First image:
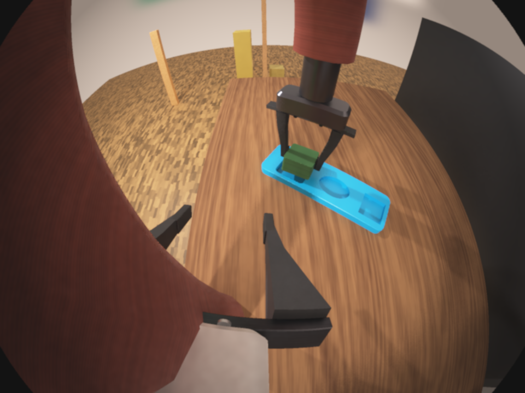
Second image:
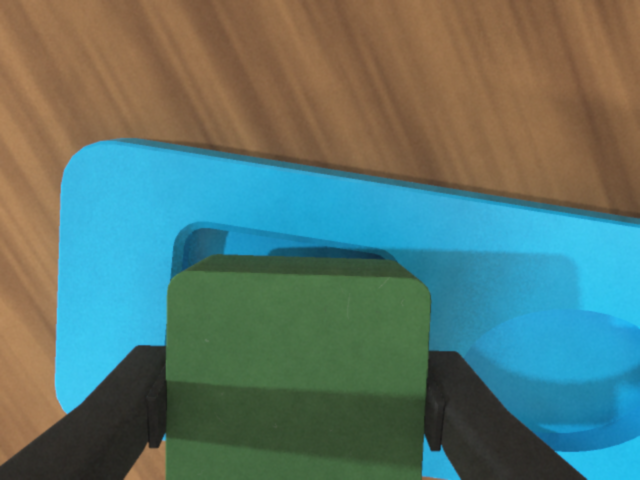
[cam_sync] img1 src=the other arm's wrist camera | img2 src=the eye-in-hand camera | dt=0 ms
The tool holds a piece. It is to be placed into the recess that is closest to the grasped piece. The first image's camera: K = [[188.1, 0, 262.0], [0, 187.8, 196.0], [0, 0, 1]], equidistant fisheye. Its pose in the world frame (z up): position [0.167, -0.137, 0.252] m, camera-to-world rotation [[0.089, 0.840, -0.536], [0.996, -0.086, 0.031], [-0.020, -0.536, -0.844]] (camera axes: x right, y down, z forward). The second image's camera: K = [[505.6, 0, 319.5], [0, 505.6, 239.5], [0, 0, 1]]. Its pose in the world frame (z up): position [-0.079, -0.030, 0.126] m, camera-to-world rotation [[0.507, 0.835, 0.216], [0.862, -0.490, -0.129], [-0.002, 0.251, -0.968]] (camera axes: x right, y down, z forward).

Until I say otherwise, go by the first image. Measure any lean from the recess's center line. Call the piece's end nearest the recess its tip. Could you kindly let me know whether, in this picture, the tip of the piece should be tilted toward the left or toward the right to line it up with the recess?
The tip should be tilted toward the right.

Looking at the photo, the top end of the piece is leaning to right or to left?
right

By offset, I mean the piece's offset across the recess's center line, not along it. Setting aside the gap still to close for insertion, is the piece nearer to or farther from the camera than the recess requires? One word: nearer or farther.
nearer

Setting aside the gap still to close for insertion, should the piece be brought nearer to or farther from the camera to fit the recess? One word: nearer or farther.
farther

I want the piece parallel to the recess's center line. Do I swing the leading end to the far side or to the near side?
far side

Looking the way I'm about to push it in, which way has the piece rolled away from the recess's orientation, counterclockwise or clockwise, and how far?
Counterclockwise, 7°.
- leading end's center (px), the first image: (299, 166)
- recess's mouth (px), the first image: (295, 167)
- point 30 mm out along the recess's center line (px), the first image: (297, 154)
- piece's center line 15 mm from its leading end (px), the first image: (300, 159)
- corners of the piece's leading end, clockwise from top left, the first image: (291, 155), (315, 164), (308, 180), (280, 169)
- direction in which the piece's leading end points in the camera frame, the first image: [-0.06, 0.65, 0.76]
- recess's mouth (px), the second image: (276, 340)
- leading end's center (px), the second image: (300, 357)
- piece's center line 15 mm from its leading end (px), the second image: (298, 380)
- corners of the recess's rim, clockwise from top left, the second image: (183, 226), (397, 259), (359, 442), (166, 415)
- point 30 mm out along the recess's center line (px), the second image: (262, 412)
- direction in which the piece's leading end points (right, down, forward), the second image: [-0.01, -0.09, 1.00]
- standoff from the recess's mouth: 5.5 mm
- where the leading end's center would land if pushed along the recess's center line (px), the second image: (301, 346)
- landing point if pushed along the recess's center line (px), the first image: (298, 169)

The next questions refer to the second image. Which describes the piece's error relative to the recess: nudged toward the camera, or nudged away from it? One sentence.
It's nudged away from the camera.
